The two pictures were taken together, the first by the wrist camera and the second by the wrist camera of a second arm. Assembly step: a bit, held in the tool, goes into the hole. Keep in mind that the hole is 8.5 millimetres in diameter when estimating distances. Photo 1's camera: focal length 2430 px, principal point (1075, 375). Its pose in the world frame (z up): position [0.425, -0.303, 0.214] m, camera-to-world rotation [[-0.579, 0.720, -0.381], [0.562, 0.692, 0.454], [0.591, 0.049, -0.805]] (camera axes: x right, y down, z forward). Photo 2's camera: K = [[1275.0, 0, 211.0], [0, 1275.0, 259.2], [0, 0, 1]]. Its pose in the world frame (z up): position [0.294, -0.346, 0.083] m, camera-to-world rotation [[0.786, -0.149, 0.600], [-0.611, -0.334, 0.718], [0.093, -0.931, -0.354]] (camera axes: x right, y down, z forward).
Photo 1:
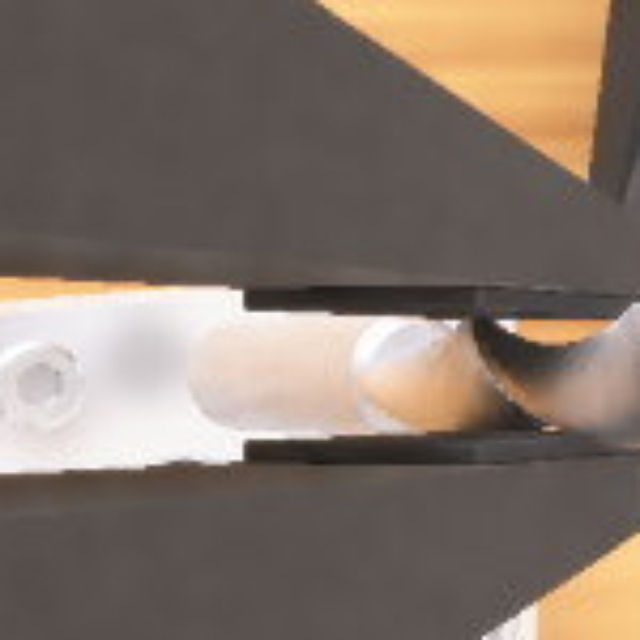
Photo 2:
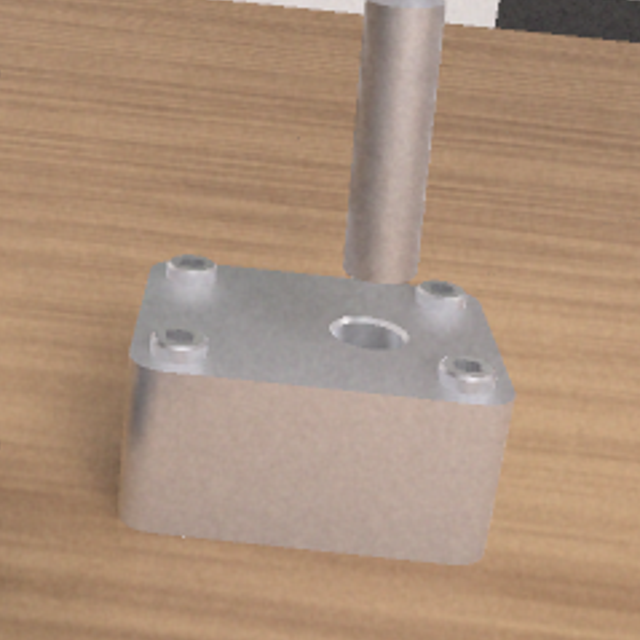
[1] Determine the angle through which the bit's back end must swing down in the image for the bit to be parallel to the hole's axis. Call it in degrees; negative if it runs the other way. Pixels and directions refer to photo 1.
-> 3
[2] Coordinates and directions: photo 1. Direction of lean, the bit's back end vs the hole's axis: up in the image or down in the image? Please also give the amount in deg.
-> up, 3°
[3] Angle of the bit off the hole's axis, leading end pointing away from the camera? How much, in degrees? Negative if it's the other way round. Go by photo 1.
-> -2
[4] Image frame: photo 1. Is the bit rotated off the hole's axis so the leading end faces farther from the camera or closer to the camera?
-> closer
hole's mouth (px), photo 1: (185, 514)
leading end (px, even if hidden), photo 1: (237, 374)
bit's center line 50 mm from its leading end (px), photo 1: (552, 374)
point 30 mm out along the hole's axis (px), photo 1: (316, 556)
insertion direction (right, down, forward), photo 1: [-0.59, -0.05, 0.81]
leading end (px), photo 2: (379, 275)
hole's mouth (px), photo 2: (369, 332)
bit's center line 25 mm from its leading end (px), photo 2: (400, 53)
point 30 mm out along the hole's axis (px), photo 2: (405, 93)
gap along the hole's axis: 11.9 mm
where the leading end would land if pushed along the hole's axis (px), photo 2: (364, 372)
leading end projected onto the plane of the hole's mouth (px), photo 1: (189, 367)
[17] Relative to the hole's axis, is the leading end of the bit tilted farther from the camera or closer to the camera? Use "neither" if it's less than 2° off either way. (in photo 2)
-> farther
